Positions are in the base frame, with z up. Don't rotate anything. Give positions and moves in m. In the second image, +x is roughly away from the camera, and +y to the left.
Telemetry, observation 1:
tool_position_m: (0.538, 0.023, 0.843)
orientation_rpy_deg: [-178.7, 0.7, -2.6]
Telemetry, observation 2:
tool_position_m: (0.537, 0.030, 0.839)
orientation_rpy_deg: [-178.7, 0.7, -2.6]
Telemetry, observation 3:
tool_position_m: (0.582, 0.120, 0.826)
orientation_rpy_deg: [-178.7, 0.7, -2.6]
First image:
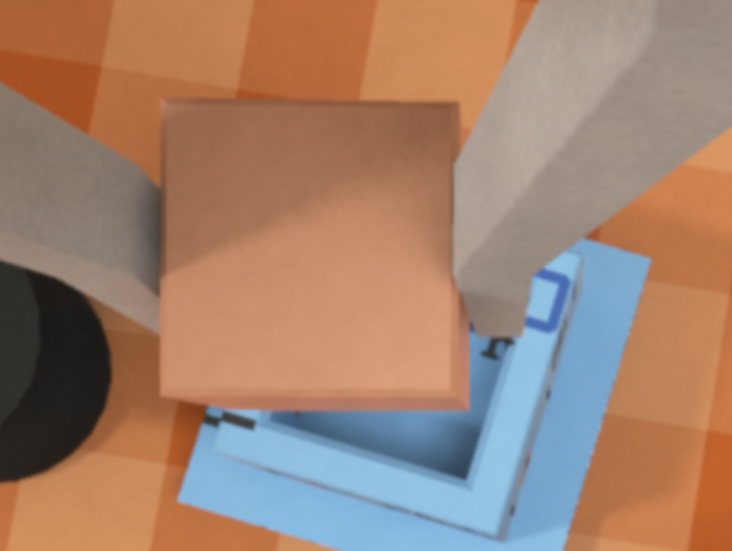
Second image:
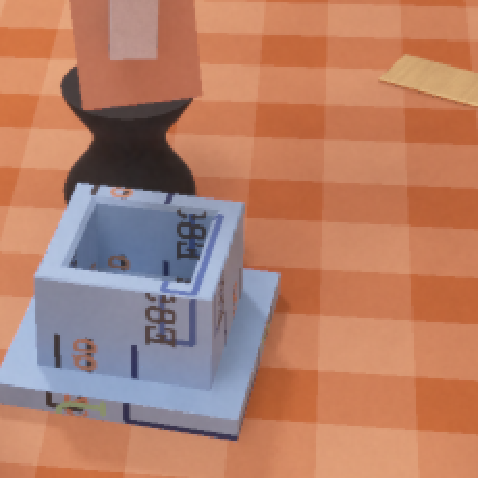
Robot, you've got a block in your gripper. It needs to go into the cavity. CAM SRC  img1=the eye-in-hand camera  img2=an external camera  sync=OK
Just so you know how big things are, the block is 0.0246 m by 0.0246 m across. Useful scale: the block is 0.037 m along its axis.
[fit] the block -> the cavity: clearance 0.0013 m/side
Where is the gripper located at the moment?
(0.582, 0.120, 0.826)
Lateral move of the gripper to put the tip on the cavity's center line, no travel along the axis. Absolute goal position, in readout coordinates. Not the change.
(0.582, 0.120, 0.826)
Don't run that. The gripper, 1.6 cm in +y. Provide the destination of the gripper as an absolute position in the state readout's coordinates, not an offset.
(0.582, 0.136, 0.826)
